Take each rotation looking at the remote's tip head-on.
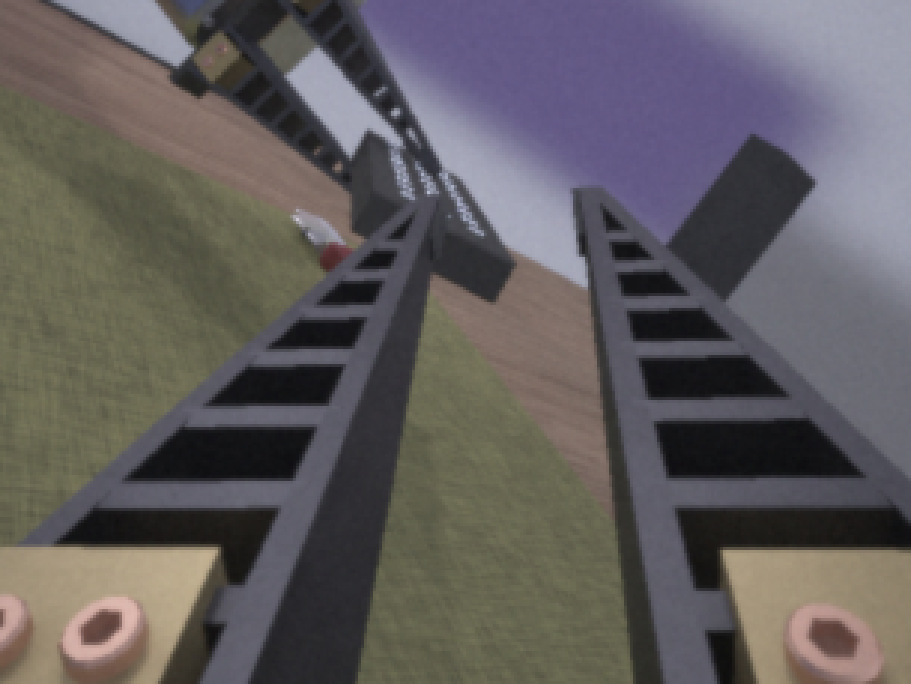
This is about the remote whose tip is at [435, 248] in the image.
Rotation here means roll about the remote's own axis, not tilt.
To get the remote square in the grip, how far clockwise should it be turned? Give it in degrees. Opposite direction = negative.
18
